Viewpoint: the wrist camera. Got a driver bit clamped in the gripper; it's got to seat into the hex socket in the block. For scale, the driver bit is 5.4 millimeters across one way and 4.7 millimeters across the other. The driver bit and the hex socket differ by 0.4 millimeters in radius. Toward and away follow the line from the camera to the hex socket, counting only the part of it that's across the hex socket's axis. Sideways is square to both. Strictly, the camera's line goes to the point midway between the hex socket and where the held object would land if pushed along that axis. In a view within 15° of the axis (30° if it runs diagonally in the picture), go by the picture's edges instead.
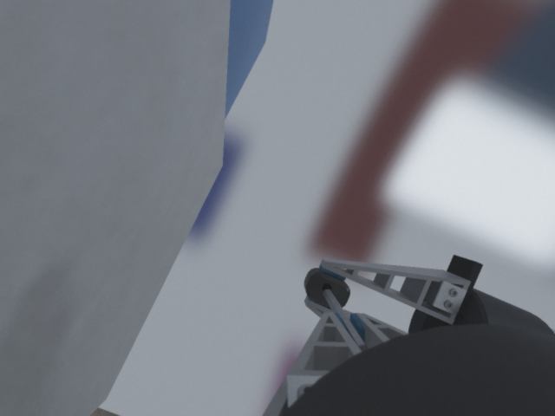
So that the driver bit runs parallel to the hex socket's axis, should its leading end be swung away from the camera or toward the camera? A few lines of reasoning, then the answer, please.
If it were straight, the driver bit would be seen about 19° from end-on
It's seen about 21° from end-on
Its tail end leans 21 - 19 = 2° away from the camera, so its leading end points toward the camera
Answer: away

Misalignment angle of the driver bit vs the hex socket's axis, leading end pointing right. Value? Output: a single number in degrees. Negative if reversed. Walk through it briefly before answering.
Leading end at (327, 293)
50 mm back along its center line: (350, 331)
If it were straight, that would be at (345, 328)
The difference has a component of 3.0 px right
At about 2.37 px/mm, that's 3.0 / 2.37 = 1.3 mm
Its tail end leans asin(1.3 / 50) = 1° that way, so its leading end points left
Answer: -1

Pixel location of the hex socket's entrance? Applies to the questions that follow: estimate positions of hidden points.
(326, 287)

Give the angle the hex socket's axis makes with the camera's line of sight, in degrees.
18

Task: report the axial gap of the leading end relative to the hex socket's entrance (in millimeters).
9.8

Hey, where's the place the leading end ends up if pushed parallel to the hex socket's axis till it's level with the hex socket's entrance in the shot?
(324, 288)

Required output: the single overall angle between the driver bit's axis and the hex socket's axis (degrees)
3
